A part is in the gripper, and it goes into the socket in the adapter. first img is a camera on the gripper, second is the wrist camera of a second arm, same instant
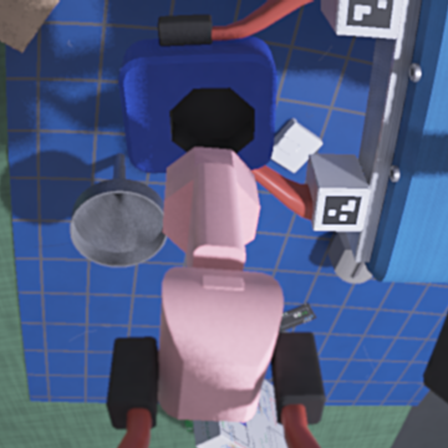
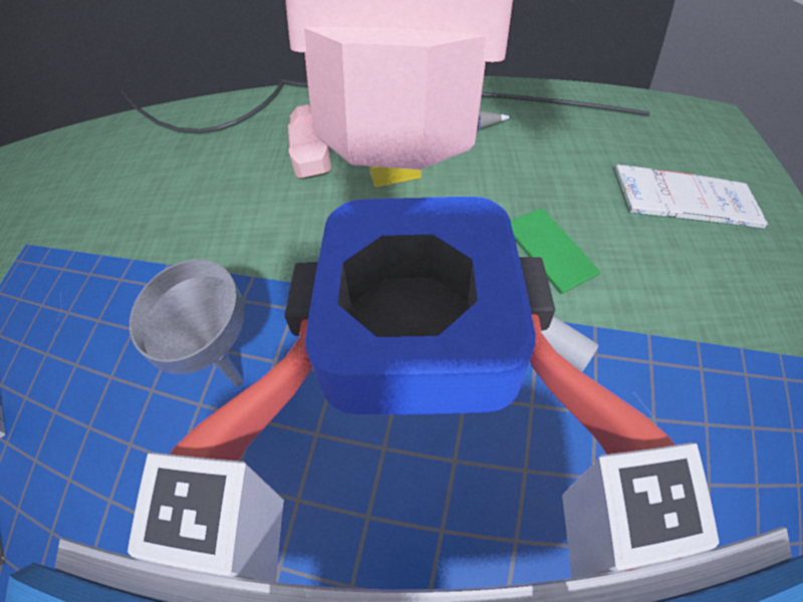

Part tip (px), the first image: [208, 183]
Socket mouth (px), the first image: [212, 125]
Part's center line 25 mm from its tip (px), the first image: [211, 246]
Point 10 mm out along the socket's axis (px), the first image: [213, 142]
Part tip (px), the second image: [396, 127]
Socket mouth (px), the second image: [407, 280]
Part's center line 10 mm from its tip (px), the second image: [397, 58]
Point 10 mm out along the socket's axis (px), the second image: [405, 238]
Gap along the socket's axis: 2.88 cm
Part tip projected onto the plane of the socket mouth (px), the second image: [405, 273]
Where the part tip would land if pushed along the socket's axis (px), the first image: [206, 126]
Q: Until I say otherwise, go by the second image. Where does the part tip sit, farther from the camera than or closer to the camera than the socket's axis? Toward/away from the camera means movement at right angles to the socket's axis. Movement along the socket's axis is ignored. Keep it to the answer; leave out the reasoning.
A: Farther
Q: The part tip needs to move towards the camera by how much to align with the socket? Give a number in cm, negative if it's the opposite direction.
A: 0.17
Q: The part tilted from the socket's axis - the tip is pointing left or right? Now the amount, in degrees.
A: 4° left
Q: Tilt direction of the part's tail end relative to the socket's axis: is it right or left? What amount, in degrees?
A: 4° right
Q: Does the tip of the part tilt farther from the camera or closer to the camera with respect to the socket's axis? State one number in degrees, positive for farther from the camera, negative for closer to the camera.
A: 0
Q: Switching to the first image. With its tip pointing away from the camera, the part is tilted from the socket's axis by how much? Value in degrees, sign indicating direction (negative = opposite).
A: 4
